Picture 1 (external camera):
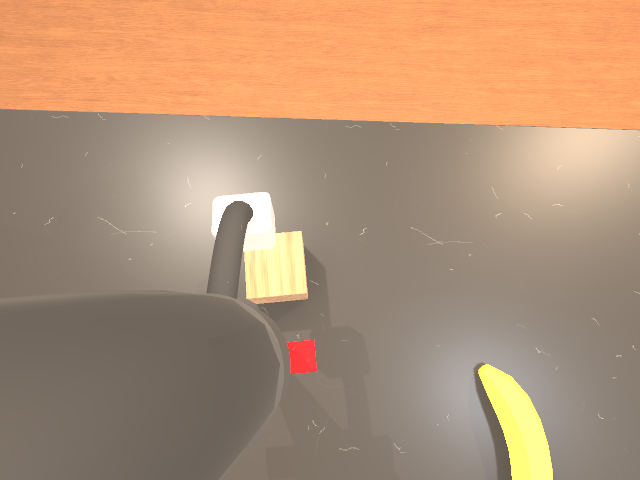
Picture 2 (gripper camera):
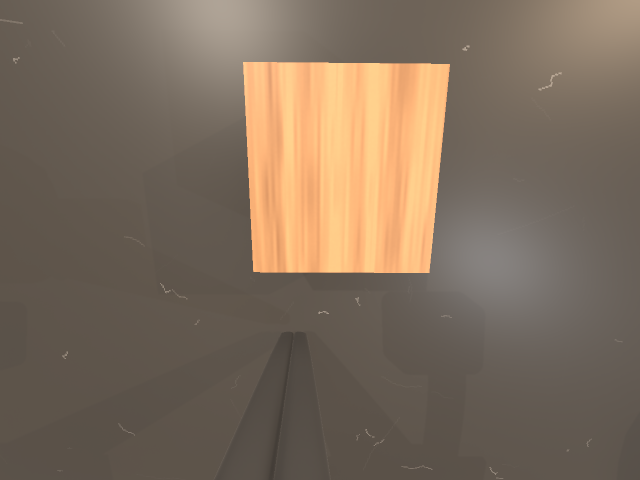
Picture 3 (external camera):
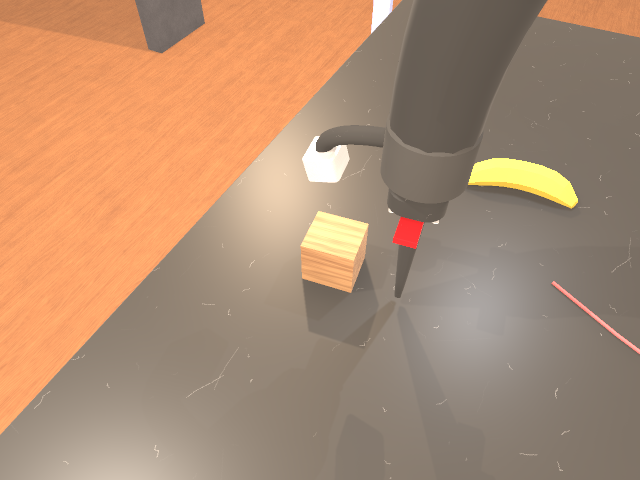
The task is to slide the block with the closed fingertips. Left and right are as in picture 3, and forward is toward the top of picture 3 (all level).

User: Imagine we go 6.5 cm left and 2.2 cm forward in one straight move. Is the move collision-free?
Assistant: No
